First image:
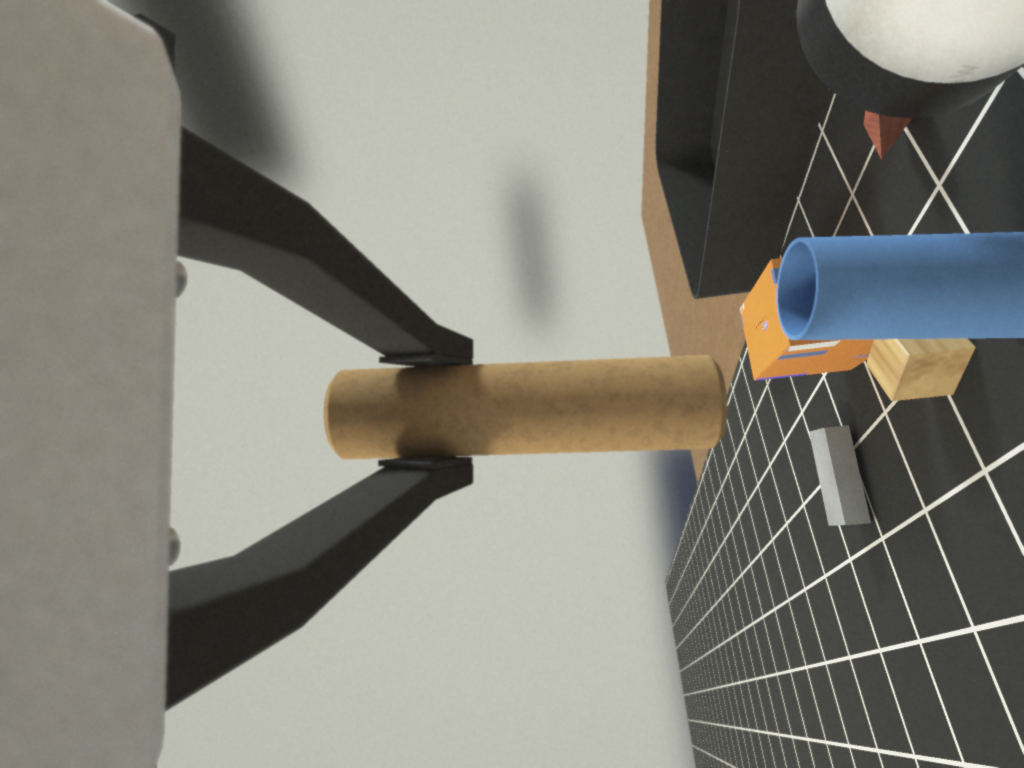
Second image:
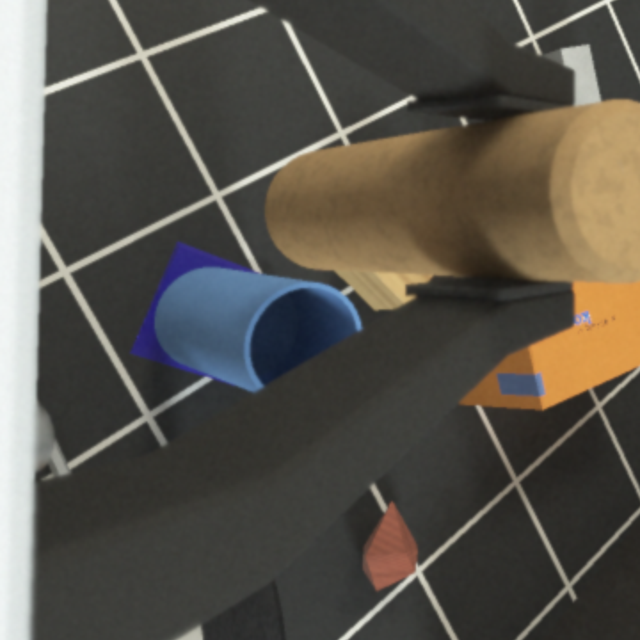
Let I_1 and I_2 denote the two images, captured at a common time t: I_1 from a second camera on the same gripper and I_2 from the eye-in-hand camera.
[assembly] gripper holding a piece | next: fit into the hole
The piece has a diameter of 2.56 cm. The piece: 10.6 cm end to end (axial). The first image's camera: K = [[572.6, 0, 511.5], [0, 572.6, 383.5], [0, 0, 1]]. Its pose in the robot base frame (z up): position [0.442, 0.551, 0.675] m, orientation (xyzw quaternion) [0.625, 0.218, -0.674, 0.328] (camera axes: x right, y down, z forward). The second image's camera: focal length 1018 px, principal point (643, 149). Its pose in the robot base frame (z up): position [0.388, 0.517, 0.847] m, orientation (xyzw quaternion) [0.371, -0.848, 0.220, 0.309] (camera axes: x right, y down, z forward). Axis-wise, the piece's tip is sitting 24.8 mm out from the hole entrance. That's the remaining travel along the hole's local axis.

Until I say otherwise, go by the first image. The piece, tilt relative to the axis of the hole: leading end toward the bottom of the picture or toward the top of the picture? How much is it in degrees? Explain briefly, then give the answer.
Leading end at (715, 401)
50 mm back along its center line: (532, 407)
If it were straight, that would be at (532, 401)
The difference has a component of 5.9 px toward the bottom of the picture
At about 3.55 px/mm, that's 5.9 / 3.55 = 1.7 mm
Its back end leans asin(1.7 / 50) = 2° that way, so its leading end points toward the top of the picture
Answer: Up, 2°
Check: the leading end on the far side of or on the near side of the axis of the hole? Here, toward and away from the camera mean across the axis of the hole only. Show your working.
The first image: leading end at (715, 401), hole at (795, 289)
The second image: leading end at (320, 209), hole at (305, 343)
Let g be the gap along the axis, d the offset away from the first image's camera, and s the offset downward in the first image
s ≈ 30.9 mm
In the first image it looks 18.1 mm out along the axis: 0.93 g + 0.36 d - 0.03 s = 18.1
In the second image it looks -6.0 mm out along the axis: 0.41 g + 0.89 d - 0.2 s = -6.0
Solving: g = 24.8 mm, d = -11.2 mm
Answer: Near side
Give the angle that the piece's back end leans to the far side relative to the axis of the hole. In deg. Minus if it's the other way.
-1
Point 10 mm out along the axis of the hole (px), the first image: (759, 290)
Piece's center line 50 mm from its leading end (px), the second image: (434, 202)
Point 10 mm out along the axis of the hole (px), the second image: (323, 348)
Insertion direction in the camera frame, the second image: [-0.66, 0.04, 0.75]
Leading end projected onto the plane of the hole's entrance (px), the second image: (276, 208)
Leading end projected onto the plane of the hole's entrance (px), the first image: (809, 401)
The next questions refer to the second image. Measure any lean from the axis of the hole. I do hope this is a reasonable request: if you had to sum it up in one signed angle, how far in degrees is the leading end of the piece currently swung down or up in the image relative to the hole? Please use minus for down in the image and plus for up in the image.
-2°
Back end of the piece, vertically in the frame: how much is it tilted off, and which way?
2°, up
